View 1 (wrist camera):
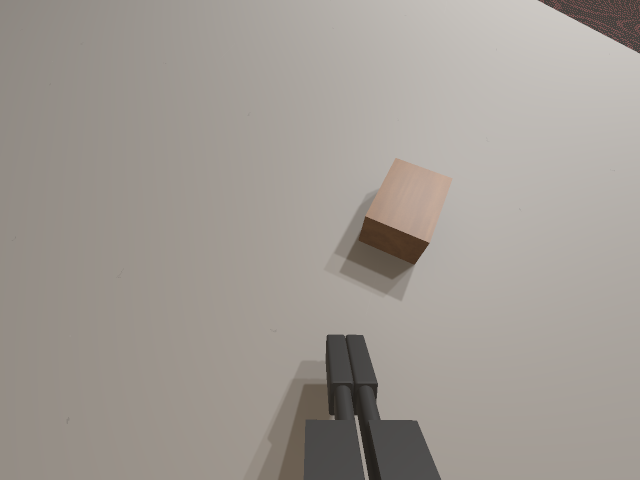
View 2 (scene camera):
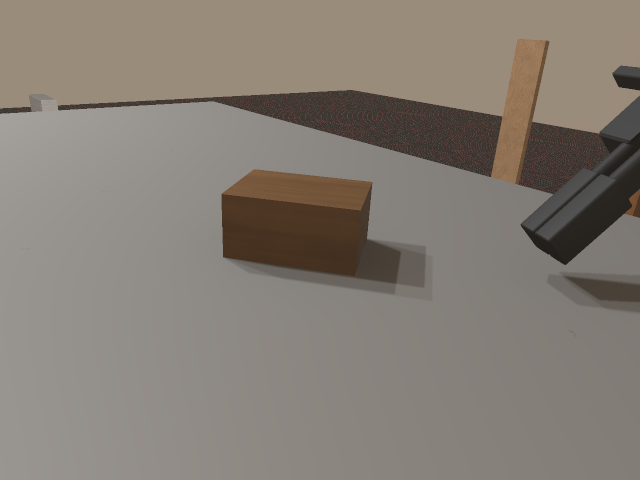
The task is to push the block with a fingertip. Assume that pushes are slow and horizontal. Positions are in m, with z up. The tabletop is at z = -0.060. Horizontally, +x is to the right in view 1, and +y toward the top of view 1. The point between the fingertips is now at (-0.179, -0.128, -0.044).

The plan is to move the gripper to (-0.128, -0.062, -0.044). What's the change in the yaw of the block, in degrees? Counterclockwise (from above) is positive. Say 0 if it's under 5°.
20

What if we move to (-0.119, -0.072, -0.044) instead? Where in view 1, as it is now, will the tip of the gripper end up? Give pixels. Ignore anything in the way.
(438, 254)

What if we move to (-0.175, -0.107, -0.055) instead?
(347, 313)
